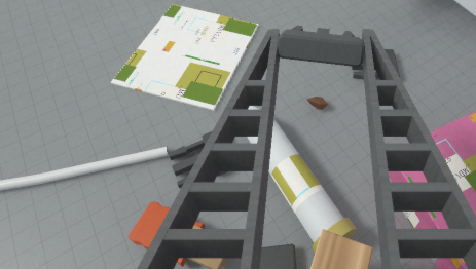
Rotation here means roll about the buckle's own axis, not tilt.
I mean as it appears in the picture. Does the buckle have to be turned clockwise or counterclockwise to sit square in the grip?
Counterclockwise
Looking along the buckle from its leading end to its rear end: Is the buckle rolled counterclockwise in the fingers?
Yes
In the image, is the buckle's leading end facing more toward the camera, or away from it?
Away
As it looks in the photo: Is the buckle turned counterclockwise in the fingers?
No
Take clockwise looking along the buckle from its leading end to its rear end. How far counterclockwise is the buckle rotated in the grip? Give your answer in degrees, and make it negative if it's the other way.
6
